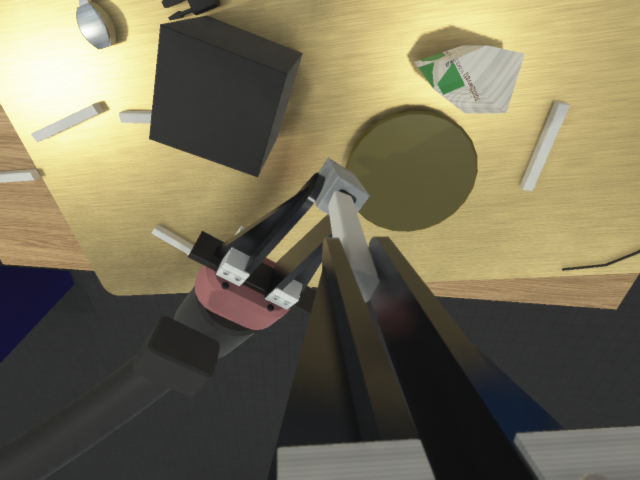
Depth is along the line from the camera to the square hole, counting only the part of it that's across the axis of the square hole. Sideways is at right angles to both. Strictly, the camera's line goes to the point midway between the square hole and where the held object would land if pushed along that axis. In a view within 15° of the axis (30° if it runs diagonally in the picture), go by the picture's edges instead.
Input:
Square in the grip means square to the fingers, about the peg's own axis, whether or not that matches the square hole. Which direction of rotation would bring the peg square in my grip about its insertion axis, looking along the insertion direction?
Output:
Counterclockwise
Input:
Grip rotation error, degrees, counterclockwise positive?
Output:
-21.5°
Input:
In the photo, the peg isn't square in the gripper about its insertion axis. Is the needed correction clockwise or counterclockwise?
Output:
Counterclockwise
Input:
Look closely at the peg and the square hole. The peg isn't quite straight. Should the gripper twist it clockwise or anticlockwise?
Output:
clockwise
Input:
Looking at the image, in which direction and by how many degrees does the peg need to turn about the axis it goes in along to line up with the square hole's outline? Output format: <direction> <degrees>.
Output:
clockwise 11.0
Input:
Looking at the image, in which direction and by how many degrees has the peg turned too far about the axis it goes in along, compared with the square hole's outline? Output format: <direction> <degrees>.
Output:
counterclockwise 11.0
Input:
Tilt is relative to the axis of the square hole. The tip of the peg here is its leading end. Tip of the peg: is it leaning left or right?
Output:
Right.
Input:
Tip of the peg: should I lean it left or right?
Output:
Left.
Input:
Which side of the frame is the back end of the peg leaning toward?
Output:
Left
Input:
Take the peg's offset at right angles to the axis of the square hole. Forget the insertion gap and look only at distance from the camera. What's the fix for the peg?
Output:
Move it away from the camera.
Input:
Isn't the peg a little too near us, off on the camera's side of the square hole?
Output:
Yes
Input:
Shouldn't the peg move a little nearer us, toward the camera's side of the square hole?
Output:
No
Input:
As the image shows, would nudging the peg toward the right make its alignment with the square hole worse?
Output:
No
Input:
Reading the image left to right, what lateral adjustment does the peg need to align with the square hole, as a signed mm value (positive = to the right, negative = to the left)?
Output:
+1 mm
